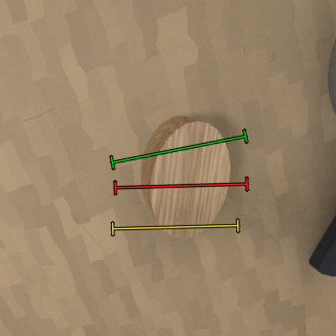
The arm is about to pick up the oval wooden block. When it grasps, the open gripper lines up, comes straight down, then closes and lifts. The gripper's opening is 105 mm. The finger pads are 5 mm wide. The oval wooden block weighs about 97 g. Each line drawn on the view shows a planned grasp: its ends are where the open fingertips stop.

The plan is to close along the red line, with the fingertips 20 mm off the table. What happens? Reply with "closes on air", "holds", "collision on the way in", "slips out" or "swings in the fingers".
holds
